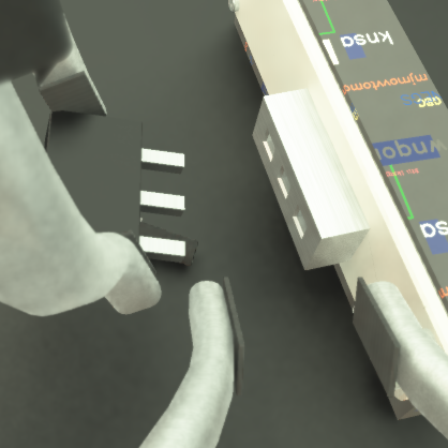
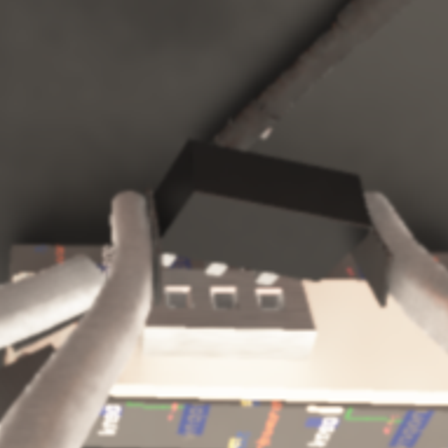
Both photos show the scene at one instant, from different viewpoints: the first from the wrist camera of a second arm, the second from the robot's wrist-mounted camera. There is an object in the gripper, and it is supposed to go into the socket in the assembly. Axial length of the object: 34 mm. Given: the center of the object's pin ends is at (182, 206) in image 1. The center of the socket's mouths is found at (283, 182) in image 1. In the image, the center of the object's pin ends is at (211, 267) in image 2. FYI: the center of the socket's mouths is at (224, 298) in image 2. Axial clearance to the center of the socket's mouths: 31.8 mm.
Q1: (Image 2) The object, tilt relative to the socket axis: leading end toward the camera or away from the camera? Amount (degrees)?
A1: away, 5.4 degrees
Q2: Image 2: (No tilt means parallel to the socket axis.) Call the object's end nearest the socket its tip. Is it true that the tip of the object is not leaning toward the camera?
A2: Yes
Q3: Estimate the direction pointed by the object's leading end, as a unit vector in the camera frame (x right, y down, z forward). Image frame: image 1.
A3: [0.99, 0.13, 0.10]
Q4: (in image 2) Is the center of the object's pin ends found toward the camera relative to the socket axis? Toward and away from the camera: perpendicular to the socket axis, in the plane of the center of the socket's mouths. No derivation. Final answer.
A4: yes
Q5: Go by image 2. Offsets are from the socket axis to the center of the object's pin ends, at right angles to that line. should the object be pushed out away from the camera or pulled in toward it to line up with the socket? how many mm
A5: pushed out away from the camera, 18 mm
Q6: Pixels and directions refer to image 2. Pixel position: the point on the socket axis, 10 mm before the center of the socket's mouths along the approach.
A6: (229, 273)
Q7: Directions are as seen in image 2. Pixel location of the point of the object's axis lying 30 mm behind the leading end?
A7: (271, 193)
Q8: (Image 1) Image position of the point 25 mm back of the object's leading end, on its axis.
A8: (79, 193)
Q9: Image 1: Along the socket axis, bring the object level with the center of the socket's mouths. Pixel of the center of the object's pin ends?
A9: (309, 180)
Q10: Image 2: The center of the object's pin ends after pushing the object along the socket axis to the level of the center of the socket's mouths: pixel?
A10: (197, 351)
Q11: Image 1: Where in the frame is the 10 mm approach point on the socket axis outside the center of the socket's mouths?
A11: (247, 189)
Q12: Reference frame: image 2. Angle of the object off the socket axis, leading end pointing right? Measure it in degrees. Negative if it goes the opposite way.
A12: -17.7
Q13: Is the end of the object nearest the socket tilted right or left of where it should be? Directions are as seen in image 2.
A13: left
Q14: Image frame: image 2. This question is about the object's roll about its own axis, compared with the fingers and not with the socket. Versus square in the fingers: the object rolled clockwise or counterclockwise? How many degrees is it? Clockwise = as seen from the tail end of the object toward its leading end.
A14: clockwise, 1.5 degrees
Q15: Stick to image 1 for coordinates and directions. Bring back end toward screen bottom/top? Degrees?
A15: Toward screen bottom, 18.3°
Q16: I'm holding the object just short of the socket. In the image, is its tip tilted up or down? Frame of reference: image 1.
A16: Down
